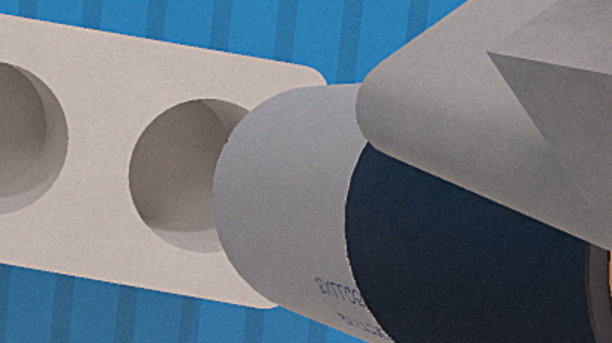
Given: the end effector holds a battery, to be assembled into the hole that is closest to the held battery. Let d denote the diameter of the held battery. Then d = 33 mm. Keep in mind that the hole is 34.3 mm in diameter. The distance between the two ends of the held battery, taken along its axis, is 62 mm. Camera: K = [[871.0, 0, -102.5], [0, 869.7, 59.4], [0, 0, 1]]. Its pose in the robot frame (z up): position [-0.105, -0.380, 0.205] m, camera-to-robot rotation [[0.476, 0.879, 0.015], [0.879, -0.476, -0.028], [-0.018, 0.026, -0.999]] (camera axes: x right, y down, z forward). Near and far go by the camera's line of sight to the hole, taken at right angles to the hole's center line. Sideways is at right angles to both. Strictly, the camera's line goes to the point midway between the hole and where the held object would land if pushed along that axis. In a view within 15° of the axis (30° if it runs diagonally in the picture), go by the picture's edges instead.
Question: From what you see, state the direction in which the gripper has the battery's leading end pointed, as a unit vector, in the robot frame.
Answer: [0.02, -0.15, -0.99]
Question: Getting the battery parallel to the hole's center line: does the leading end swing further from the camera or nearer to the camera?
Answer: further
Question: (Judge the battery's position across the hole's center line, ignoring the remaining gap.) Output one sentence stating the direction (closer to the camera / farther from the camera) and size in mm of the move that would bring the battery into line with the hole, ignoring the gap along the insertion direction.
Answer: Move it 8 mm farther from the camera.
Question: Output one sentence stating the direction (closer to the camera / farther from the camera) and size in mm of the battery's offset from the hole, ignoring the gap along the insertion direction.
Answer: The battery is 8 mm closer to the camera.
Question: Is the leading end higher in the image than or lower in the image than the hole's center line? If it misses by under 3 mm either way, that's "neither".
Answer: higher
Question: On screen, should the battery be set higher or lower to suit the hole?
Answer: lower
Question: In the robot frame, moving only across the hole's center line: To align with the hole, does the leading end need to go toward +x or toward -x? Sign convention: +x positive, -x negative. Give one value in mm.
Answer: 9
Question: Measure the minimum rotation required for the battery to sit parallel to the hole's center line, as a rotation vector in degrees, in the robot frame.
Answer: [8, 1, 0]
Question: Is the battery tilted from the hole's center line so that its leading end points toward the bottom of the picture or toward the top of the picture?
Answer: down
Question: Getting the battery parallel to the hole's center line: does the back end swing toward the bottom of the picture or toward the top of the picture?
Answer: down
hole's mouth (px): (206, 175)
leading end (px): (319, 199)
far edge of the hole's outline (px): (277, 207)
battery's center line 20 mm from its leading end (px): (414, 215)
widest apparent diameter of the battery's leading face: 229 px
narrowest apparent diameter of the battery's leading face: 213 px
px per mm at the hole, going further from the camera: 4.5
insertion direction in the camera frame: [0.02, -0.03, 1.00]
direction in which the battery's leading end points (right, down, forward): [-0.10, 0.06, 0.99]
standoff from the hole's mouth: 65 mm
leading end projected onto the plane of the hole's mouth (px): (181, 144)
